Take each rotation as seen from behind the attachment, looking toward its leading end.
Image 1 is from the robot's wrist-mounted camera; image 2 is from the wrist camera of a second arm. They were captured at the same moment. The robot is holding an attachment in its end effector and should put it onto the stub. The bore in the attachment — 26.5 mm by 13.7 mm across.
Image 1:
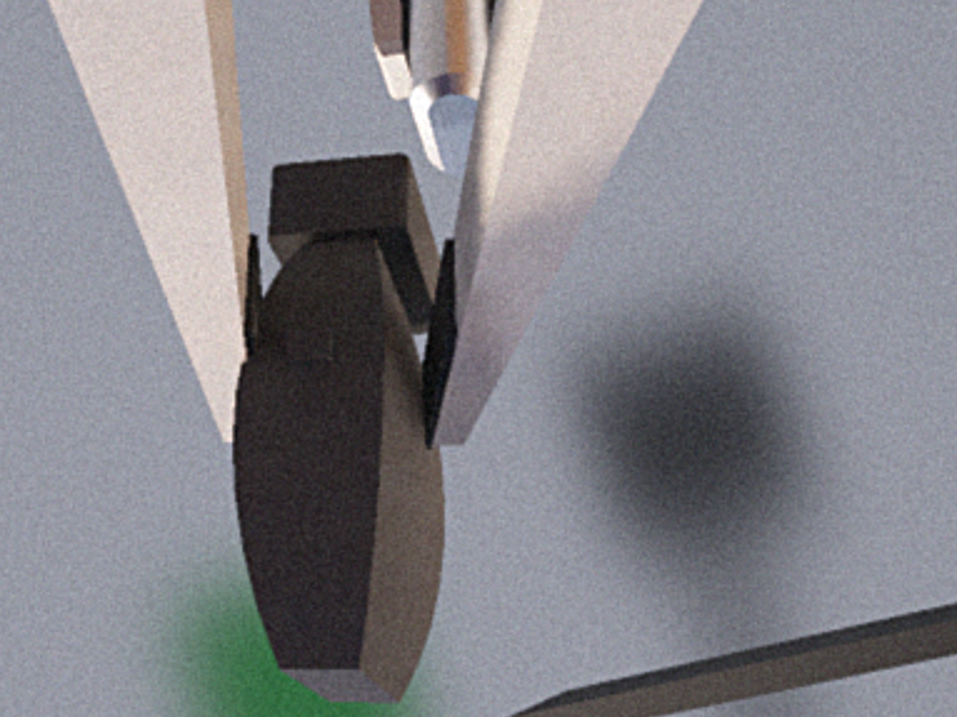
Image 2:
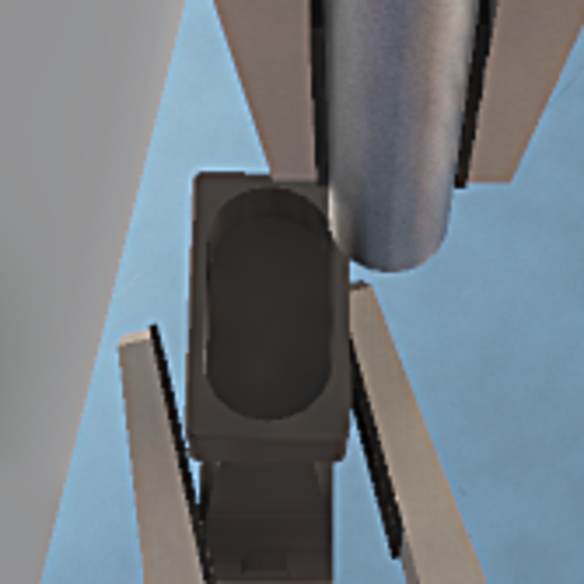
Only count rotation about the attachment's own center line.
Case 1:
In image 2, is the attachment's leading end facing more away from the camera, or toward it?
toward
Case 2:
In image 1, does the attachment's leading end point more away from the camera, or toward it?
away
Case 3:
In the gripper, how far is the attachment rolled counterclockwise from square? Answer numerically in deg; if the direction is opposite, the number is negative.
14
